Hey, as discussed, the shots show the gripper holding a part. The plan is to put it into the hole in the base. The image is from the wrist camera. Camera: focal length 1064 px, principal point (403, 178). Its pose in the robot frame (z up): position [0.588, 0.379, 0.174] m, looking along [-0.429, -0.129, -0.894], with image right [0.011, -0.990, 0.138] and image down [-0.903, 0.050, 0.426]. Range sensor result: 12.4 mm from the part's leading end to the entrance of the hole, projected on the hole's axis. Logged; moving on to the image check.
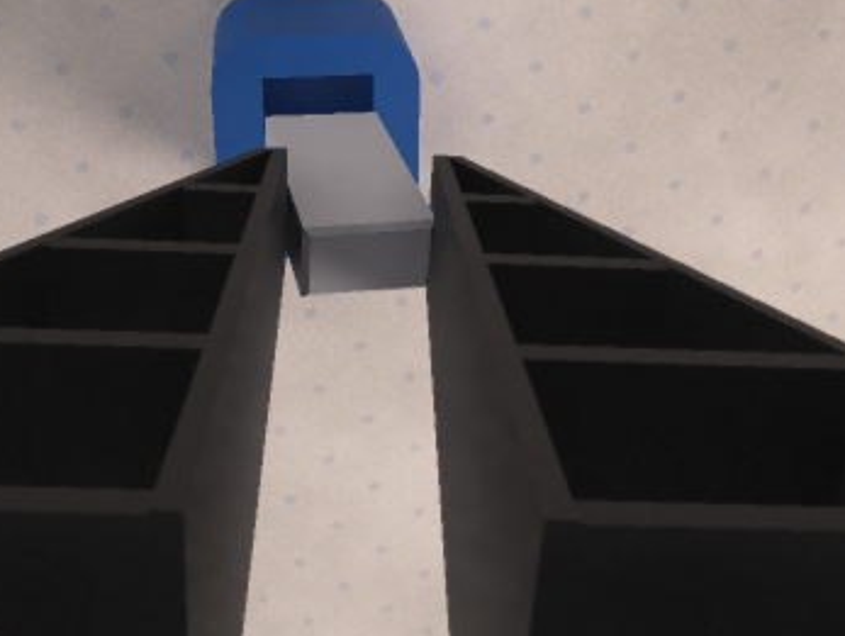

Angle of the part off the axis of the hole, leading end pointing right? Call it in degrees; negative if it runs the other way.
-6

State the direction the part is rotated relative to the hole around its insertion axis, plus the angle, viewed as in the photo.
clockwise, 3°

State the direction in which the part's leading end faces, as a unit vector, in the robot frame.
[0.04, 0.11, -0.99]

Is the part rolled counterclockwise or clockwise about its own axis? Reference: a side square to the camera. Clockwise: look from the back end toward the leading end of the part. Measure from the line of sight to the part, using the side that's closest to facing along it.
Clockwise

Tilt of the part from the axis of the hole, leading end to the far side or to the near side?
Near side

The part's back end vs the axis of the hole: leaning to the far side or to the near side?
Far side

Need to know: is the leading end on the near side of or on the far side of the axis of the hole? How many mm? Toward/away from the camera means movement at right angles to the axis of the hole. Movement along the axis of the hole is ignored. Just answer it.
0 mm

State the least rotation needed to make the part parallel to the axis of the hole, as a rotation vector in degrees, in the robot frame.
[-6, 2, 0]

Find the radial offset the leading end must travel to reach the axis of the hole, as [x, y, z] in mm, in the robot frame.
[0.0, -0.8, 0.0]

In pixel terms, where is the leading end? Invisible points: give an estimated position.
(319, 142)

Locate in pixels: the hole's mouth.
(318, 108)

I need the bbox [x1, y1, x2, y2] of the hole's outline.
[262, 74, 373, 142]

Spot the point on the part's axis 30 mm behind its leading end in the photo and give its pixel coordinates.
(367, 256)

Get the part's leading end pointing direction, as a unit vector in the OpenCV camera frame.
[-0.25, -0.45, 0.86]

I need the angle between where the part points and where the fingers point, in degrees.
13°

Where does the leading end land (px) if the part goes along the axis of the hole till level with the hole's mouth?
(313, 108)

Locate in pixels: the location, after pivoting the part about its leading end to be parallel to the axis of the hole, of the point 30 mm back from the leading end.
(337, 250)
